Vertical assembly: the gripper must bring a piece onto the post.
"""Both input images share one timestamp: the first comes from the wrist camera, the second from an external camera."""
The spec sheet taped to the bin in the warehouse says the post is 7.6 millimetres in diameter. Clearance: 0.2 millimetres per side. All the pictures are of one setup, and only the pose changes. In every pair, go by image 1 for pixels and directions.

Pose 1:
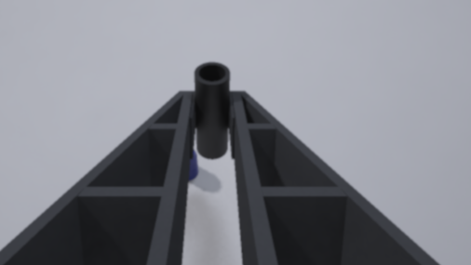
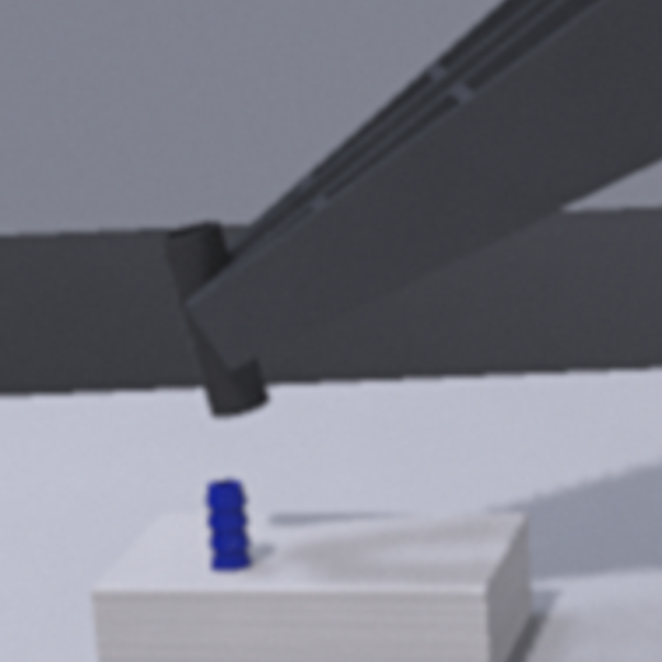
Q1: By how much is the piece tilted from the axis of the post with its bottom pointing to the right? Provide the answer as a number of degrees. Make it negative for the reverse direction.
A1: -2

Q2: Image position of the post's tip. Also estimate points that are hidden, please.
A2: (186, 151)

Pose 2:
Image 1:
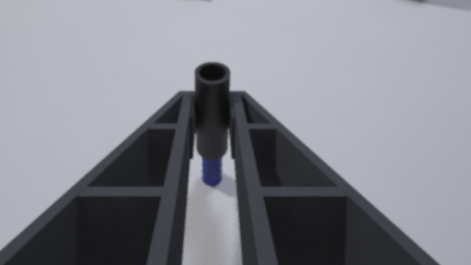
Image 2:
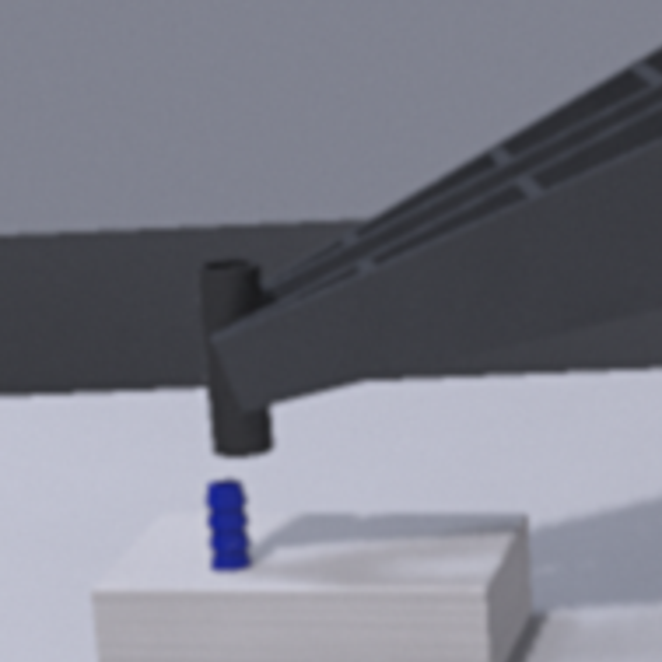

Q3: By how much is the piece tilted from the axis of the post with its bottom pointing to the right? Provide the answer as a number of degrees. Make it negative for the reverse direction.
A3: 0

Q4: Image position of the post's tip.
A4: (212, 150)

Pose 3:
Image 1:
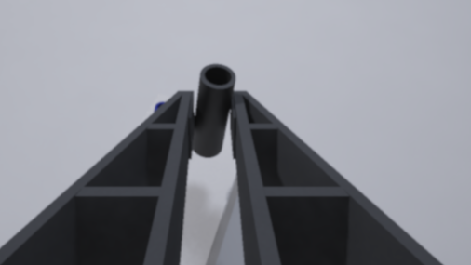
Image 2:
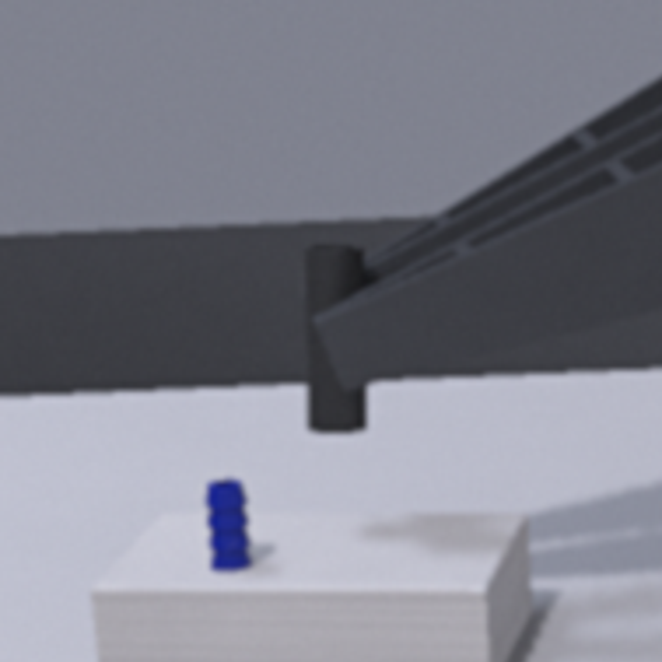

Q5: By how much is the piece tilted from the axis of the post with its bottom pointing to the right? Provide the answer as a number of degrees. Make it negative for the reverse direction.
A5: -5

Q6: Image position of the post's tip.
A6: (162, 106)

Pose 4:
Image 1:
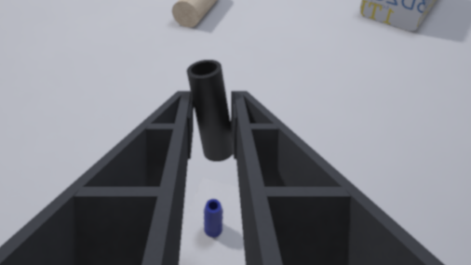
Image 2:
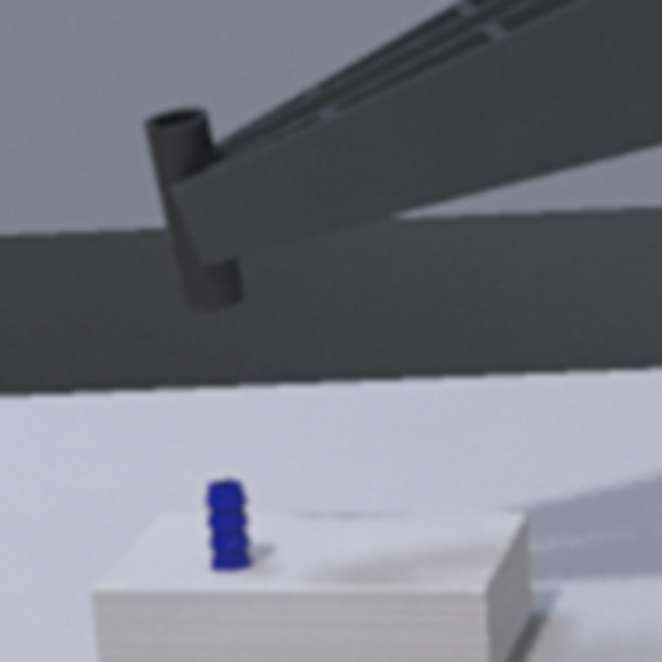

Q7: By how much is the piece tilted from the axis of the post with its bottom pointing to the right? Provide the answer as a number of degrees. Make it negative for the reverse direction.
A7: 9

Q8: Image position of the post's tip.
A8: (213, 205)

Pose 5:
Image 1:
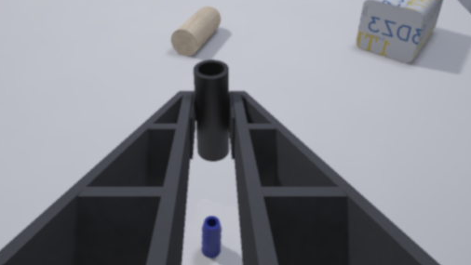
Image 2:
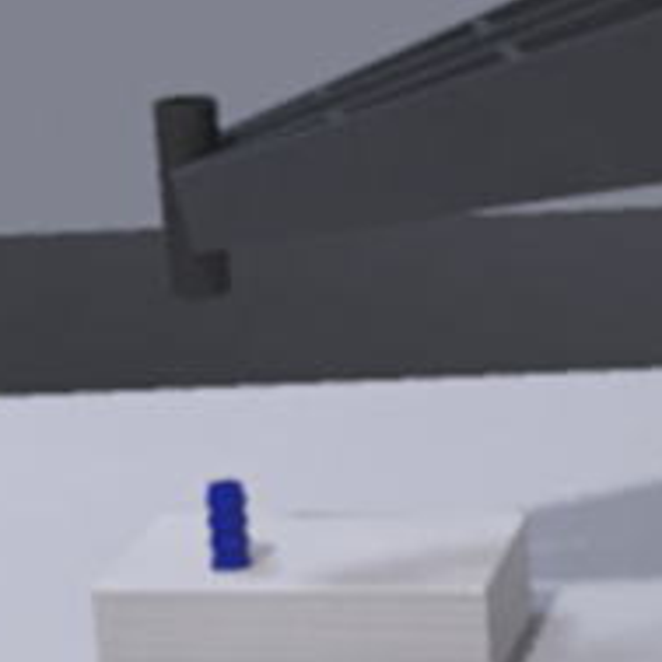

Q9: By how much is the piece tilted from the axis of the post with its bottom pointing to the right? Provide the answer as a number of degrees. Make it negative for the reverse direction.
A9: 2

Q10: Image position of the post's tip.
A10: (211, 222)
